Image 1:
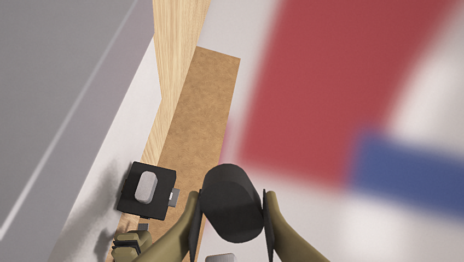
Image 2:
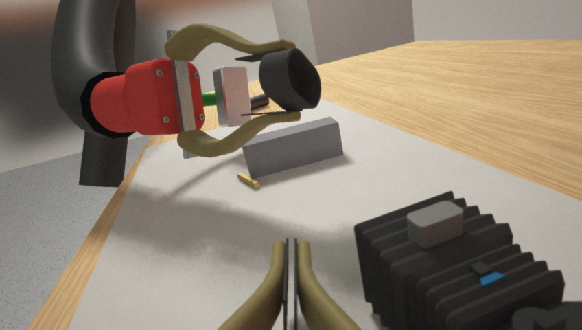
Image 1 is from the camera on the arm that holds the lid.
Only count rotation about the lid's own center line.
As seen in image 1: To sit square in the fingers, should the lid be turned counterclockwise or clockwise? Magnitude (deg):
Clockwise, 28°
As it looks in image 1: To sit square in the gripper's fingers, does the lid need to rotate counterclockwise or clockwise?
Clockwise
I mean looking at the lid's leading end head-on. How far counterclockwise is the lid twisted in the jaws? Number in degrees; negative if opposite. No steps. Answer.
-28
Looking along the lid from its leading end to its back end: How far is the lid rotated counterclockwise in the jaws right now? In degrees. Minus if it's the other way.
-28
